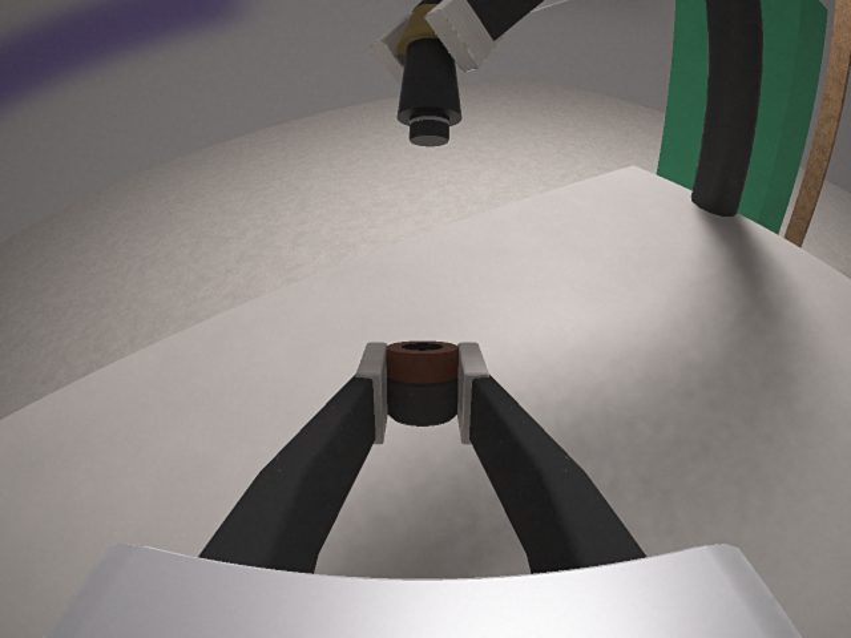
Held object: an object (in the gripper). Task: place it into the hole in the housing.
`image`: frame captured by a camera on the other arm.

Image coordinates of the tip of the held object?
[429, 141]
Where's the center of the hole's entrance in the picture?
[422, 346]
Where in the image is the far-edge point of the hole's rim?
[422, 343]
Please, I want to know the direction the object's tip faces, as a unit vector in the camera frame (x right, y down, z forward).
[-0.01, 0.99, 0.11]
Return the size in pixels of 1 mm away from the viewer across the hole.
0.5
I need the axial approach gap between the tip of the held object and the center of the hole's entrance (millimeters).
68.4
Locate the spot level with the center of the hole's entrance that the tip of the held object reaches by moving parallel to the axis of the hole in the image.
[429, 346]
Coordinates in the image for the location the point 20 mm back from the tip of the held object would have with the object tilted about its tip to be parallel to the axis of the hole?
[429, 87]
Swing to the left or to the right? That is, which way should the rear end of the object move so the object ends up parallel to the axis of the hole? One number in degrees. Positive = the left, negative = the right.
0.7
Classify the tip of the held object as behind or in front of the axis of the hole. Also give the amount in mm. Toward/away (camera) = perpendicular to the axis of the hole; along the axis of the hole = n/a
Hard to tell from this view: probably between 1.0 mm in front and 10.0 mm behind. A closer look or another angle would help.
